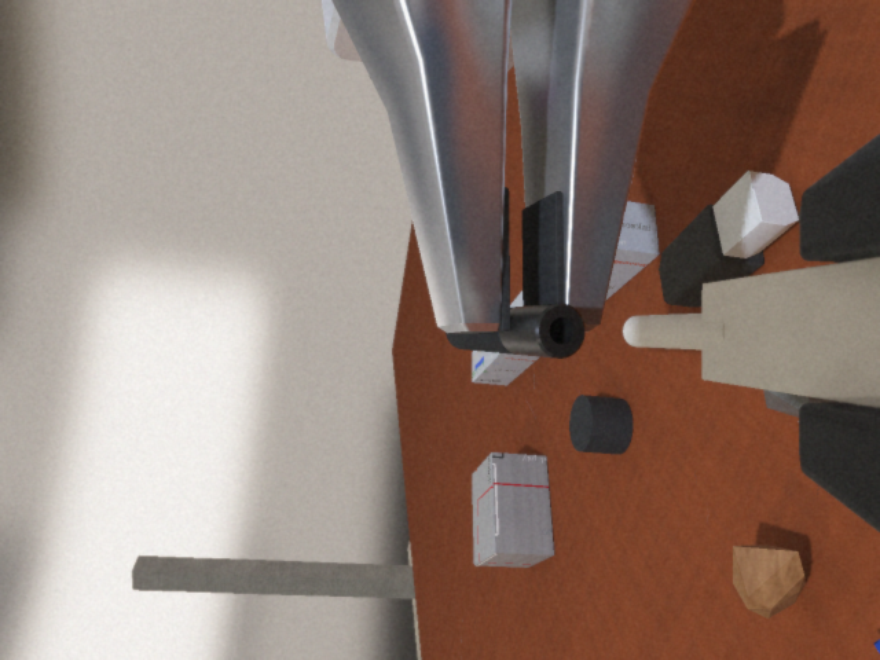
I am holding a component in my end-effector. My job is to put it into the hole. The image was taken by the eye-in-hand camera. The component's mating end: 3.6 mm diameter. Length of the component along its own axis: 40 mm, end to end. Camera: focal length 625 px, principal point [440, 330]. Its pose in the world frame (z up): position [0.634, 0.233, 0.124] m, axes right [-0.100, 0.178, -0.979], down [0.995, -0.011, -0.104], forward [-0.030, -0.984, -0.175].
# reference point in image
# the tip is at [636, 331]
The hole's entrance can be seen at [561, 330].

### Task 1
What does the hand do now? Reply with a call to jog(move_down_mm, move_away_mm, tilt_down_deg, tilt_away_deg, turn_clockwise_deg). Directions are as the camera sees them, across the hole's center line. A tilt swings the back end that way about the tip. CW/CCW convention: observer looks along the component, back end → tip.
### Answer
jog(0.0, 0.0, 0, 0, 0)

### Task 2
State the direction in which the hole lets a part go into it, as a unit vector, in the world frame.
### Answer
[0.00, -0.99, 0.12]
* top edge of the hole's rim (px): [562, 317]
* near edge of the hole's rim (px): [549, 330]
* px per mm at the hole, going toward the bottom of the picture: 7.0
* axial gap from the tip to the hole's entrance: 18.0 mm
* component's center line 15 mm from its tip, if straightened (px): [731, 331]
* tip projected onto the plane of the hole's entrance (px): [561, 330]
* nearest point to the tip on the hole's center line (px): [636, 331]
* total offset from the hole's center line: 0.0 mm
